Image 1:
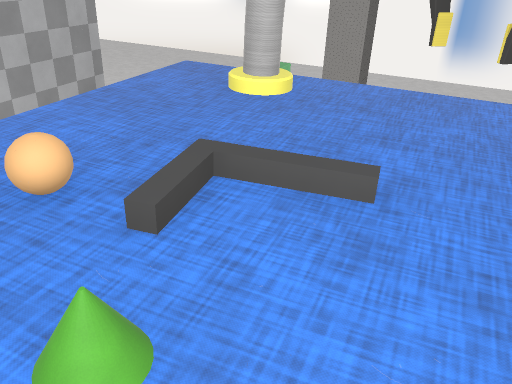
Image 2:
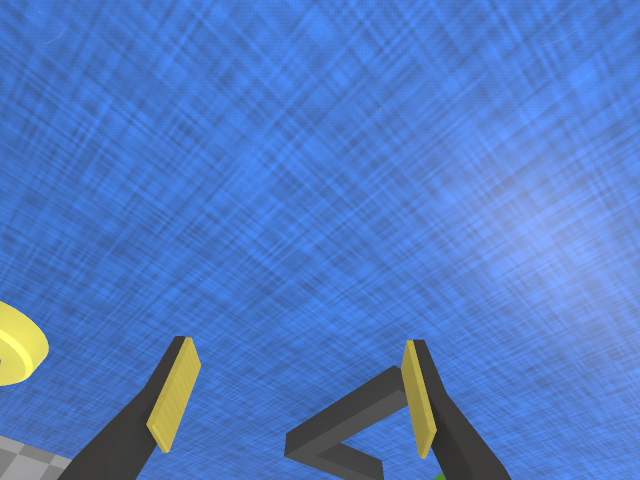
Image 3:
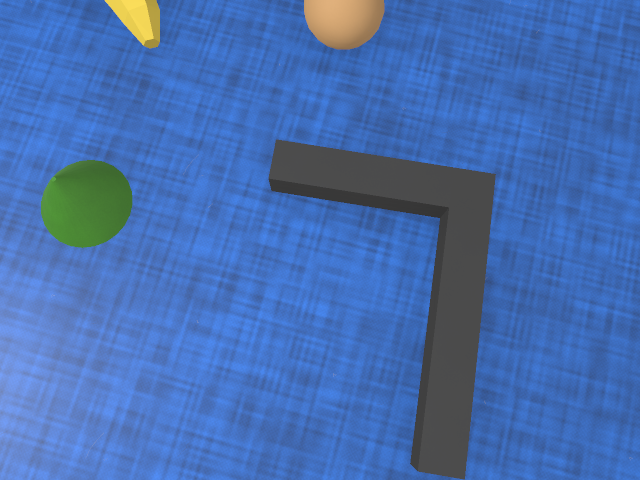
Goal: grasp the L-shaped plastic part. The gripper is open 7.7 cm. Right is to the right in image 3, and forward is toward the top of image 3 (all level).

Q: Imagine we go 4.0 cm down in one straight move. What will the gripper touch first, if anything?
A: Nothing
